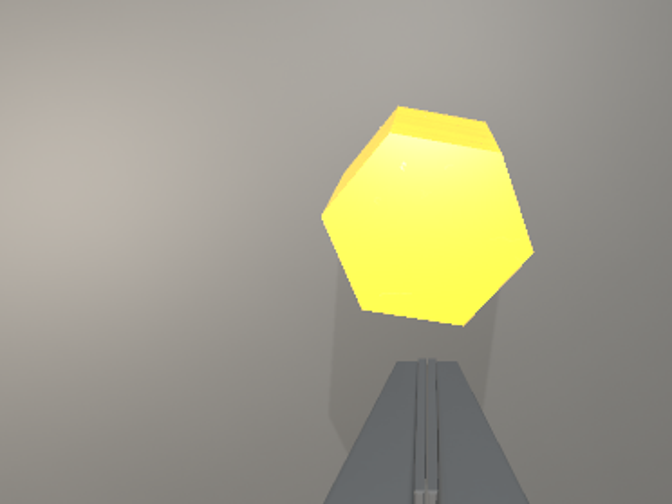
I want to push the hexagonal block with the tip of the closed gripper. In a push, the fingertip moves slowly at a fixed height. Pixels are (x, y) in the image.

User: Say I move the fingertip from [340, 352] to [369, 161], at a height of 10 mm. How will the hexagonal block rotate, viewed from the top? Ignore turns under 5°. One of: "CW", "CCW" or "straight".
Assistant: CW
